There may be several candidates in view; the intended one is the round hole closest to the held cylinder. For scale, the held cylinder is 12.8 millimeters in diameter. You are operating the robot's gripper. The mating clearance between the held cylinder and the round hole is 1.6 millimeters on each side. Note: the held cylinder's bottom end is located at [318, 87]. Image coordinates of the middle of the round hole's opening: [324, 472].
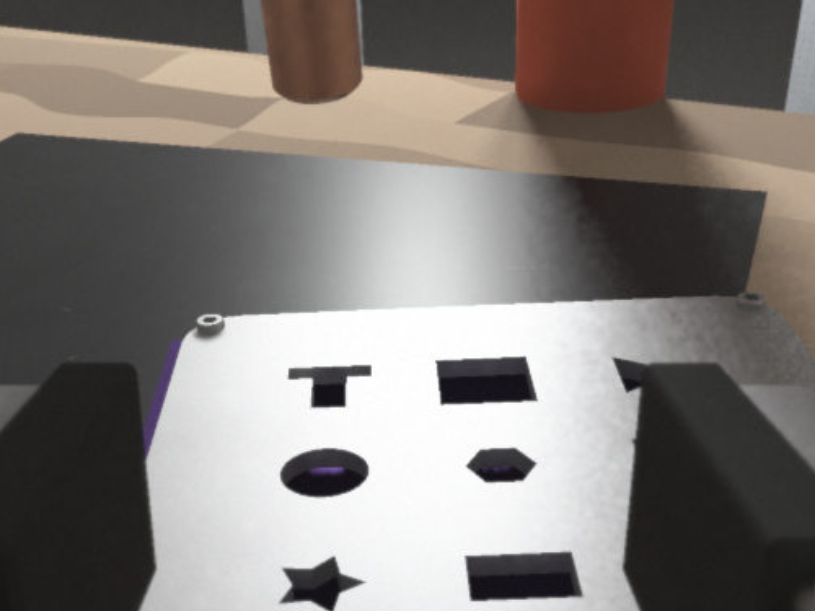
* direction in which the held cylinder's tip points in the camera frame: [0.06, 0.73, 0.68]
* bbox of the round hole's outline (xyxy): [279, 448, 369, 497]
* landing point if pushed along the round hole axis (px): [345, 479]
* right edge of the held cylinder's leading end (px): [355, 84]

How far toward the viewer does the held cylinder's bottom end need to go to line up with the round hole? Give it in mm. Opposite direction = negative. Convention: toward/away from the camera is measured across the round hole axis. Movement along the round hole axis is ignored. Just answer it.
-2.8
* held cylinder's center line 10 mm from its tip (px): [310, 15]
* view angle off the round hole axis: 57°

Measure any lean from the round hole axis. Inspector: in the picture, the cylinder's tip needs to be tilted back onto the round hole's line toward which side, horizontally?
Left

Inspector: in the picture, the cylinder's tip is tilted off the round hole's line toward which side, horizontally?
Right
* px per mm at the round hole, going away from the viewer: 3.1

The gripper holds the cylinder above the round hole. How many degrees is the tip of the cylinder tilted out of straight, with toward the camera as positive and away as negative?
-9°

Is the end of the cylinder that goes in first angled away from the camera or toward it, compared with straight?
away
